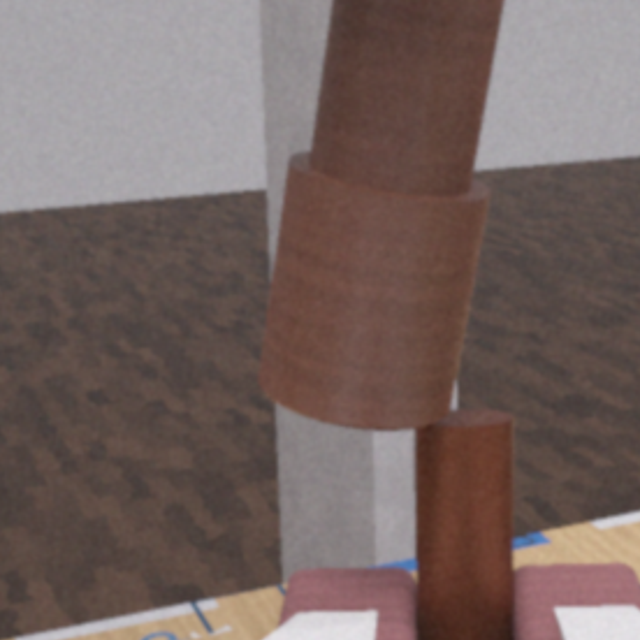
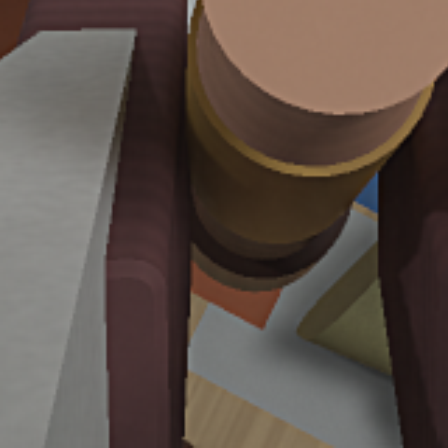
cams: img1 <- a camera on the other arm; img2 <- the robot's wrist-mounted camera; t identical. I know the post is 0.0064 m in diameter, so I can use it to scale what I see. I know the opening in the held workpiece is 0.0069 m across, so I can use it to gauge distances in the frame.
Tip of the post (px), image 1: (463, 417)
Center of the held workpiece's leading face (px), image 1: (354, 394)
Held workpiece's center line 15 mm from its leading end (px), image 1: (391, 164)
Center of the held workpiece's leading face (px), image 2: (255, 207)
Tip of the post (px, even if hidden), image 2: (196, 135)
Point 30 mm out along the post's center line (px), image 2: (183, 193)
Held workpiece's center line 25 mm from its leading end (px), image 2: (271, 163)
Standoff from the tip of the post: 1.7 mm
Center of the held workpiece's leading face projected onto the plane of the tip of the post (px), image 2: (255, 203)
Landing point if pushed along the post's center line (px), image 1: (355, 420)

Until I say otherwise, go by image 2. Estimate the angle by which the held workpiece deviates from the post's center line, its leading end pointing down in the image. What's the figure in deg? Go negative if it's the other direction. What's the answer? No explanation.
15

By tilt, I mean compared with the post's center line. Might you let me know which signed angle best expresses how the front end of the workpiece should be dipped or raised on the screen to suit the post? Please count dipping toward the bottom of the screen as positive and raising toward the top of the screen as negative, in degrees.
-15°

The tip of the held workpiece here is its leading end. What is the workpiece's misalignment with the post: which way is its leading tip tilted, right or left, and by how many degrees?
Left, 2 degrees

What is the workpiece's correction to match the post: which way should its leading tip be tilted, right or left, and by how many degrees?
Right, 2 degrees

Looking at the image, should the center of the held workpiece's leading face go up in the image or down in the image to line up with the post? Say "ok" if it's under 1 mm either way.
Up

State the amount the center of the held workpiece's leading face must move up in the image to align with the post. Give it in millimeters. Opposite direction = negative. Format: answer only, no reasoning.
5.2

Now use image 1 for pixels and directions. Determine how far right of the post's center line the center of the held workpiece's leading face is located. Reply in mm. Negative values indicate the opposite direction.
-6.9

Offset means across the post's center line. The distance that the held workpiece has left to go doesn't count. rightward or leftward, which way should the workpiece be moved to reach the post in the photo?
rightward
